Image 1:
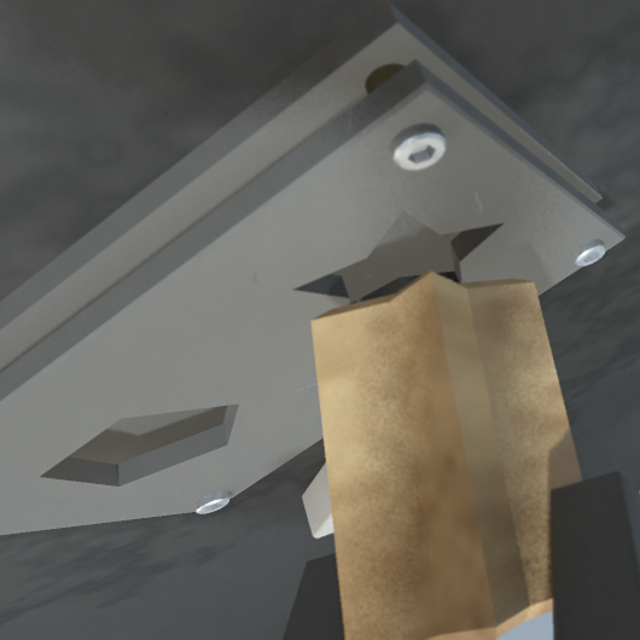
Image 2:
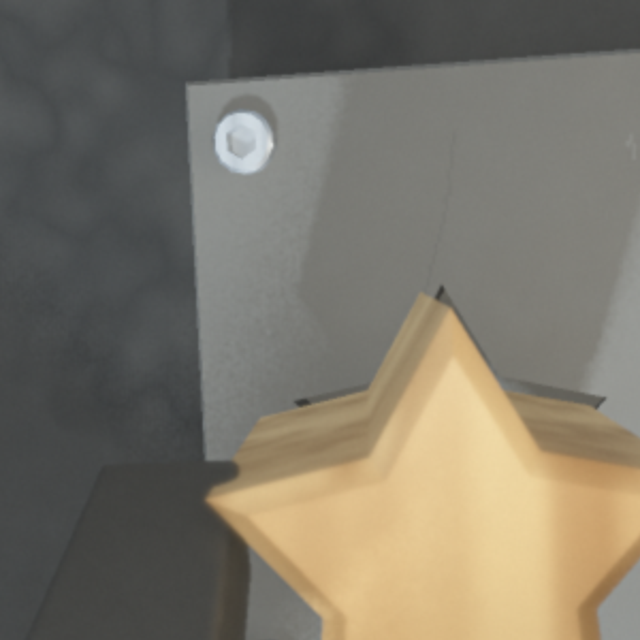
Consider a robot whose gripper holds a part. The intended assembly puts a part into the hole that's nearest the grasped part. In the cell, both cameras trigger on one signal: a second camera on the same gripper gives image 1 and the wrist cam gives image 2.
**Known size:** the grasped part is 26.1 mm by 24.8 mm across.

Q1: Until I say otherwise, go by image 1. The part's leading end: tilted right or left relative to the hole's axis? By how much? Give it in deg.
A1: right, 11.3 deg
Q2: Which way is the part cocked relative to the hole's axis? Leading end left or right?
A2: right
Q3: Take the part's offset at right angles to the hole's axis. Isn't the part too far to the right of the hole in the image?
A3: Yes
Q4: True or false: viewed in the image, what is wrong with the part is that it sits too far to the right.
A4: True
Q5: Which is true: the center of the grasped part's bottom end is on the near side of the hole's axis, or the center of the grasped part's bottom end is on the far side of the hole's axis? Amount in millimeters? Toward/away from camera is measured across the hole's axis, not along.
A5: near side, 0.5 mm
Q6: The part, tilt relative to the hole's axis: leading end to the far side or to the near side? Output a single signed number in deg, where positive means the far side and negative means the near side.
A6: -6.4
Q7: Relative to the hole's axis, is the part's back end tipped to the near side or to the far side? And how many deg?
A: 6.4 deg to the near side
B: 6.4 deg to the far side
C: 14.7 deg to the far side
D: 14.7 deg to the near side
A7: B
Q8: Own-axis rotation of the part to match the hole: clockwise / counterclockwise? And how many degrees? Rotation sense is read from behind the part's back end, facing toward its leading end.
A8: 0.0 deg
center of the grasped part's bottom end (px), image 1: (425, 302)
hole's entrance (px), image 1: (405, 271)
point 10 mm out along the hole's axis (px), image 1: (433, 338)
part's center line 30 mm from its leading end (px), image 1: (471, 564)
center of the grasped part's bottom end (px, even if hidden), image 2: (425, 462)
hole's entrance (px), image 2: (447, 450)
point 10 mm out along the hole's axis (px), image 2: (426, 471)
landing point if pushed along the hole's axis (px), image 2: (436, 451)
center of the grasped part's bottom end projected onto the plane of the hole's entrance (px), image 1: (410, 267)
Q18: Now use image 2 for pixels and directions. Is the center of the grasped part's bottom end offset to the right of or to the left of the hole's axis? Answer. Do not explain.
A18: left
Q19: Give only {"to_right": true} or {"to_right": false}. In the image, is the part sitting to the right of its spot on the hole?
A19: {"to_right": false}
